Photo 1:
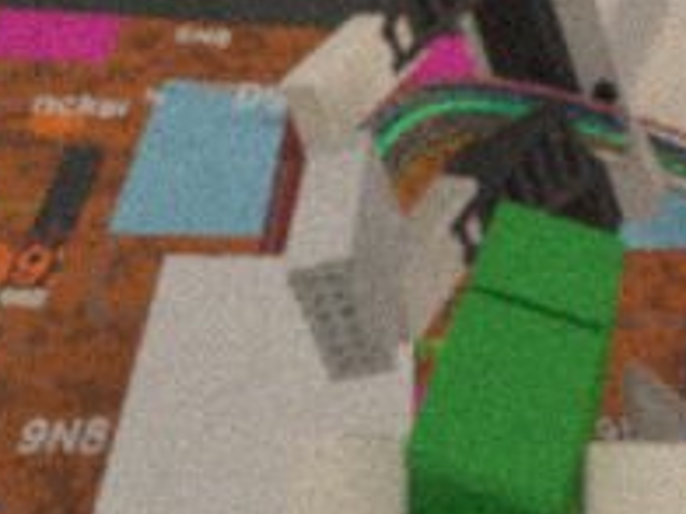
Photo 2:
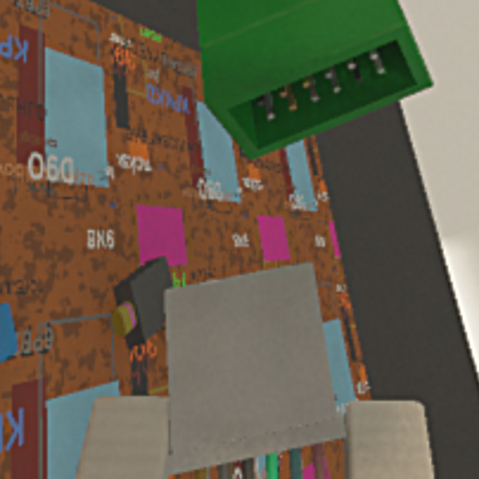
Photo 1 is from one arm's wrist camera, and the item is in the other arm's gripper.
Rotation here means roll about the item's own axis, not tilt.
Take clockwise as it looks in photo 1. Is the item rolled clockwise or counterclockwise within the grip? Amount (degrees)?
clockwise, 4°
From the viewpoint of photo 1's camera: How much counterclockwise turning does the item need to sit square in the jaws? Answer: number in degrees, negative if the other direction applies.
4
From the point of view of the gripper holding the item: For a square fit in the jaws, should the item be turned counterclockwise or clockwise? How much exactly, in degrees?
clockwise, 4°
